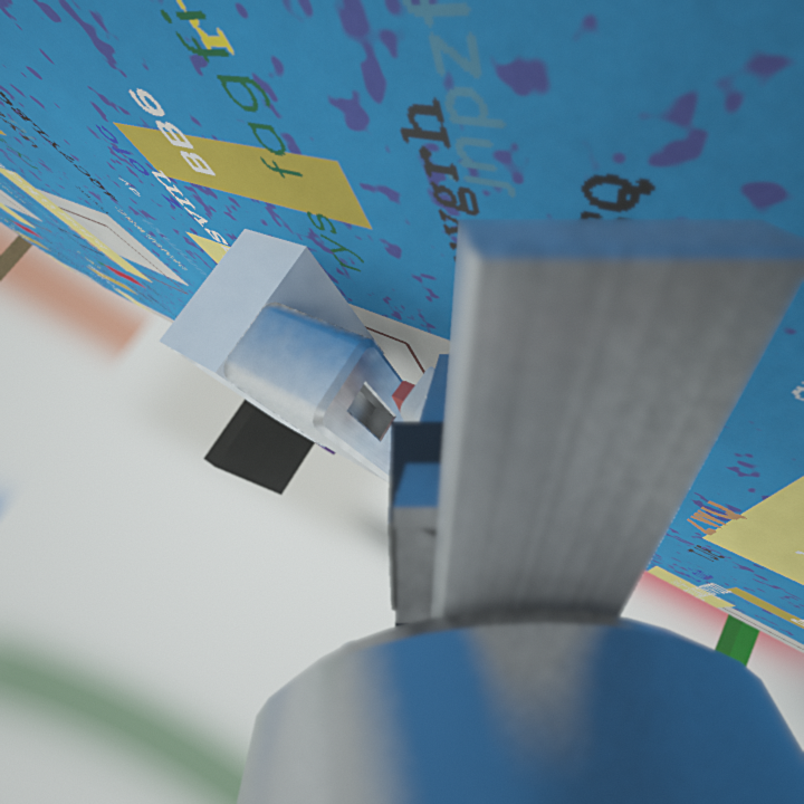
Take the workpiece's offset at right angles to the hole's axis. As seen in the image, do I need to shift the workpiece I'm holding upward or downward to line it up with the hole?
downward
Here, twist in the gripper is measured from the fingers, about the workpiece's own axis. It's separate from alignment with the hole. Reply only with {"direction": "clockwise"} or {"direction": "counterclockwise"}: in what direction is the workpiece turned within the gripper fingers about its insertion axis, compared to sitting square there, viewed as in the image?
{"direction": "counterclockwise"}
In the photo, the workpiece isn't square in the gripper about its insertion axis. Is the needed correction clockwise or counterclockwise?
Clockwise
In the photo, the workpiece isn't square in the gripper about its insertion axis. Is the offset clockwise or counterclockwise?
Counterclockwise
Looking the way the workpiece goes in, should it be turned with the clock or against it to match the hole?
Against it
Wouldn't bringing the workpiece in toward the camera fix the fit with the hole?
Yes
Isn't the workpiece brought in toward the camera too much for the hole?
No
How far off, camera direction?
1.2 mm too far from the camera.
